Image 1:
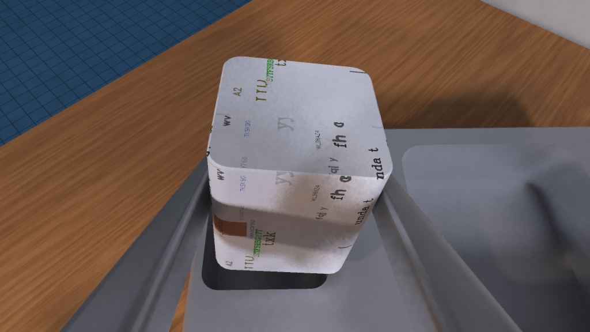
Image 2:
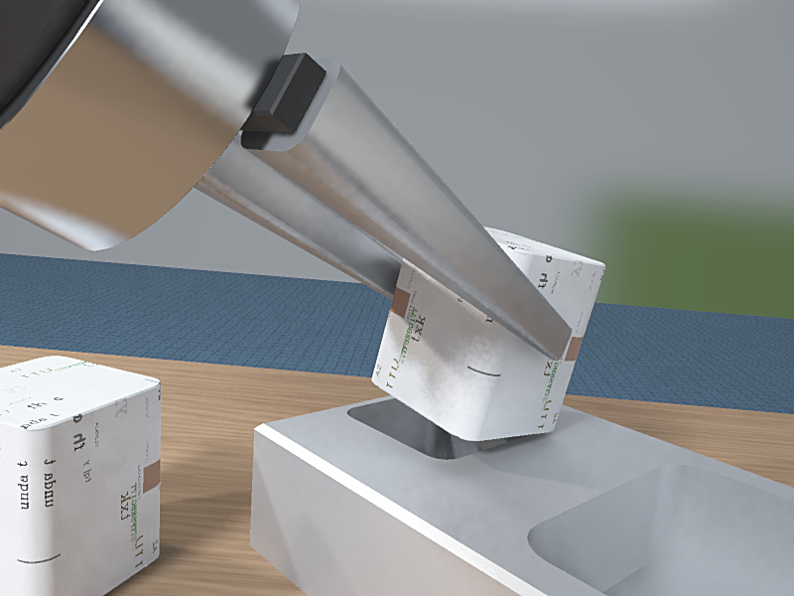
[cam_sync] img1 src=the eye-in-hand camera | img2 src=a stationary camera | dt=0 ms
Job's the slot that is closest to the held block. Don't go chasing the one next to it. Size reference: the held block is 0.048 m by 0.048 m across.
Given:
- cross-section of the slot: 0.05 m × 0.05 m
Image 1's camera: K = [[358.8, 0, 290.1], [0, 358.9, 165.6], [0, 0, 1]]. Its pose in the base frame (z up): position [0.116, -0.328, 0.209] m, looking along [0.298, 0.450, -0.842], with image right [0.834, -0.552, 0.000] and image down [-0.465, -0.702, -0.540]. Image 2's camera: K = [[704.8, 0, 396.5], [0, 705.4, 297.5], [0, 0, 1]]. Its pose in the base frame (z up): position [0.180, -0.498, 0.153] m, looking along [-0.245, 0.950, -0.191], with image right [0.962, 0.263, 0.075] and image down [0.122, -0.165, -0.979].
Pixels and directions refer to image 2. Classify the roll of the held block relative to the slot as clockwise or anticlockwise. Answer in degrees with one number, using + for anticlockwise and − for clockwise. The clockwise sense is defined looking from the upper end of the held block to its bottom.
-1
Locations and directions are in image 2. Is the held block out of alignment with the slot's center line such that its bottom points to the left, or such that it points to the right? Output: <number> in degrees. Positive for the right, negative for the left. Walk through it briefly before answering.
Bottom at [462, 405]
50 mm back along its center line: [503, 261]
If it were straight, that would be at [476, 257]
The difference has a component of 27.6 px to the right
At about 3.14 px/mm, that's 27.6 / 3.14 = 8.8 mm
Its upper end leans asin(8.8 / 50) = 10° that way, so its bottom points to the left
Final answer: -10
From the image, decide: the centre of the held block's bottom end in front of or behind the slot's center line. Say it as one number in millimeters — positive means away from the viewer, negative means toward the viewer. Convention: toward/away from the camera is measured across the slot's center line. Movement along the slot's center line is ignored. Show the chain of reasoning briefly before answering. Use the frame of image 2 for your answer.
Image 2: bottom at [462, 405], slot at [441, 420]
Image 1: bottom at [280, 216], slot at [266, 228]
Let g be the gap along the axis, d the offset away from image 2's camera, and s the offset to the right in image 2
s ≈ 6.3 mm
In image 2 it looks 5.7 mm out along the axis: 0.94 g + 0.35 d = 5.7
In image 1 it looks 4.0 mm out along the axis: 0.39 g + 0.77 d + 0.5 s = 4.0
Solving: g = 7.0 mm, d = -2.4 mm
Final answer: -2.4
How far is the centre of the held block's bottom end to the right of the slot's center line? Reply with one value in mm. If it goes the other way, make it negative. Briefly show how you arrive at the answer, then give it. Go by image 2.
Bottom at [462, 405], slot at [441, 420]
Gap along the axis ≈ 7.0 mm
Pushed straight in, it lands at [460, 424]
Its miss has a component of 18.8 px to the right
Scale that way ≈ 2.97 px/mm
Offset = 18.8 / 2.97 = 6.3 mm
Final answer: 6.3
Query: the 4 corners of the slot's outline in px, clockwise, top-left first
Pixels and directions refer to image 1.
[212, 178], [321, 177], [329, 288], [199, 290]
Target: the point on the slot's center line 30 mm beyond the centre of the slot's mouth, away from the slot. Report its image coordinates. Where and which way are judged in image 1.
[261, 195]
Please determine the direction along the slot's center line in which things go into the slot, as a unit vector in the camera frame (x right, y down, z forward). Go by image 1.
[0.00, 0.54, 0.84]
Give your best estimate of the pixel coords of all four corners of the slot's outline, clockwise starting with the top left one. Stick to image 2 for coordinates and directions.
[338, 410], [440, 387], [545, 429], [442, 463]
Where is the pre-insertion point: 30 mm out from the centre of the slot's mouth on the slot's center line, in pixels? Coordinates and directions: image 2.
[449, 334]
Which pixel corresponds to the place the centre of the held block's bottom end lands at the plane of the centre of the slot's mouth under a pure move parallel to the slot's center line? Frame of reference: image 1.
[281, 223]
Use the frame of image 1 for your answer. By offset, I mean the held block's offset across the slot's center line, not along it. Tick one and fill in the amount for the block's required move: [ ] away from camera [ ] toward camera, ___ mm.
Toward camera, 1.7 mm
